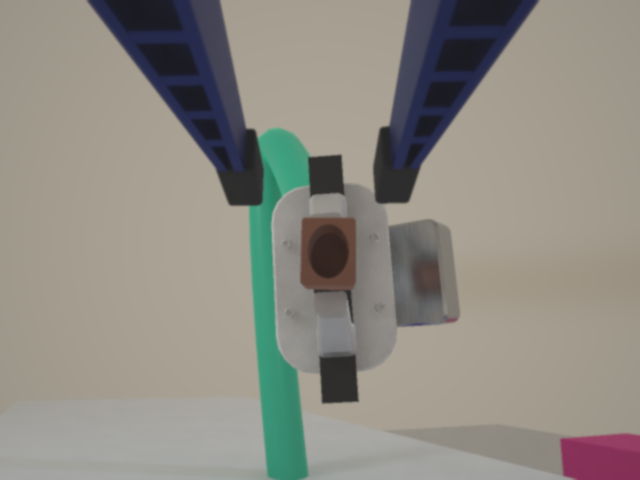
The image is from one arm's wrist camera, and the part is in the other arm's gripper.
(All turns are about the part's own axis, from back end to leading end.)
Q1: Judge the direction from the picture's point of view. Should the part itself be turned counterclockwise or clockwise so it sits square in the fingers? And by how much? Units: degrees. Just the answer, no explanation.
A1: 4° counterclockwise
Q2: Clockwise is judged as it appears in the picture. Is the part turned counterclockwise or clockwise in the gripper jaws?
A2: clockwise
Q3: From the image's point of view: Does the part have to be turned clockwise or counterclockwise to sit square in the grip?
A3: counterclockwise
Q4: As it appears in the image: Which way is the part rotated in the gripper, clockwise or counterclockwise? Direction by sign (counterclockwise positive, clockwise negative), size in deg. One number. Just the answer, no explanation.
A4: -4
